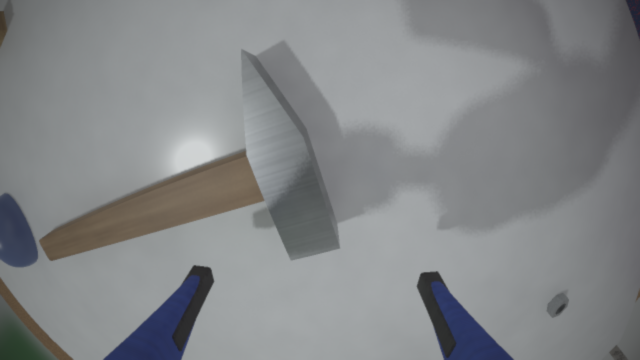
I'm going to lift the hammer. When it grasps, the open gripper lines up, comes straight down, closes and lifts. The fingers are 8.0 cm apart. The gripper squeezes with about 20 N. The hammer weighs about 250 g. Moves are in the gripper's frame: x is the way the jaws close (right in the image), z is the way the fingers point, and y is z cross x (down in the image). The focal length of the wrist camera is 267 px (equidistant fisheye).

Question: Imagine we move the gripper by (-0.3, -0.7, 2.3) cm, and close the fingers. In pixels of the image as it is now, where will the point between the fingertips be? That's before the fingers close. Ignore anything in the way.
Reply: (310, 234)

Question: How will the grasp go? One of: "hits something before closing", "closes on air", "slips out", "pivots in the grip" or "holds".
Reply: holds
